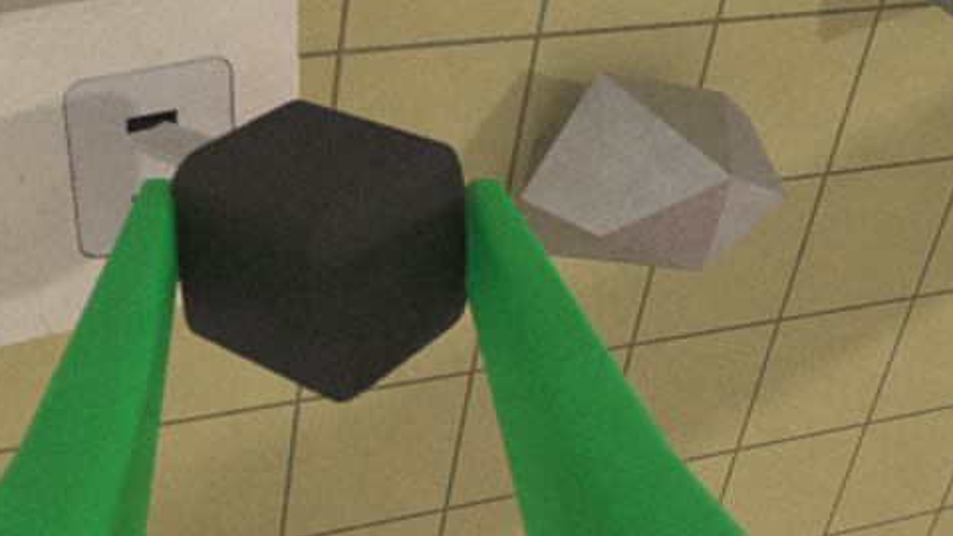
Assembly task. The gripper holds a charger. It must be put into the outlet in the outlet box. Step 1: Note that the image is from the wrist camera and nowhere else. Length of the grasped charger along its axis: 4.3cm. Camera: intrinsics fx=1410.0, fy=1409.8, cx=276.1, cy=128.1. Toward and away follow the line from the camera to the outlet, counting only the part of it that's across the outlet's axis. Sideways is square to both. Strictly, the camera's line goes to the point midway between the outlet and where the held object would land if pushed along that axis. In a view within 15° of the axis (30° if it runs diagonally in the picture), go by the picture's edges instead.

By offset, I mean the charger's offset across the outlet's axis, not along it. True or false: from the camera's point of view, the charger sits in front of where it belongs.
True
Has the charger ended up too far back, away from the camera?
No
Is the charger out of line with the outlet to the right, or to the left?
left
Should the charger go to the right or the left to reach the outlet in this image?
The right
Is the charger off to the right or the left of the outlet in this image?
The left
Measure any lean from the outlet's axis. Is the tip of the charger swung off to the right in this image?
No.
